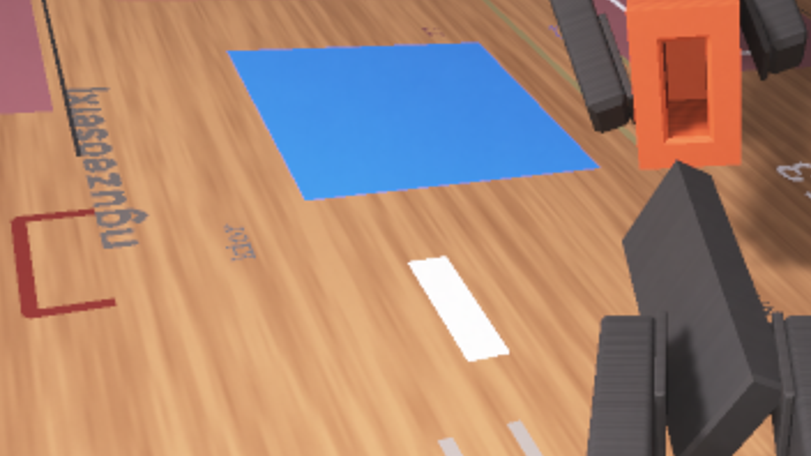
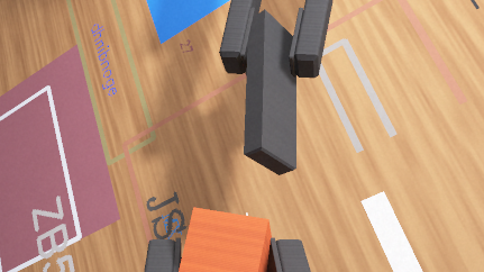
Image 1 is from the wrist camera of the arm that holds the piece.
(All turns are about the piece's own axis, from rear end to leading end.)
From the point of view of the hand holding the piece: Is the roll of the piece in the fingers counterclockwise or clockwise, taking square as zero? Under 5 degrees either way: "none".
clockwise

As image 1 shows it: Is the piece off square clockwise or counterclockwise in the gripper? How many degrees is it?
32 degrees clockwise

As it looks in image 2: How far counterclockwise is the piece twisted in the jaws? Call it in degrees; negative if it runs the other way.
32
